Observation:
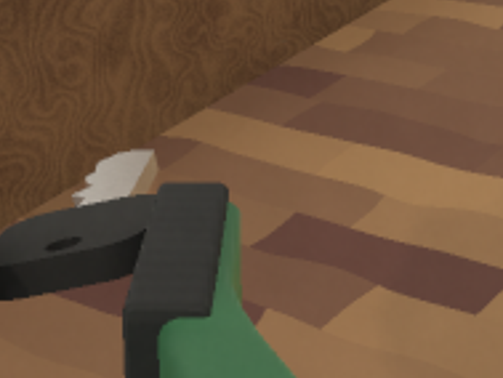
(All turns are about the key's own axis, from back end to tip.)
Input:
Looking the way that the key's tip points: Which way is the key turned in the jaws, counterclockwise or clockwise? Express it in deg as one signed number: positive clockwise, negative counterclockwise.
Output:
-12
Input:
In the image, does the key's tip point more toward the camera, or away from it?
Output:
Away
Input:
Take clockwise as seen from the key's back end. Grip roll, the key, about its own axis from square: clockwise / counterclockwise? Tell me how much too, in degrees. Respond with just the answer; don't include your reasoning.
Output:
Counterclockwise, 12 degrees
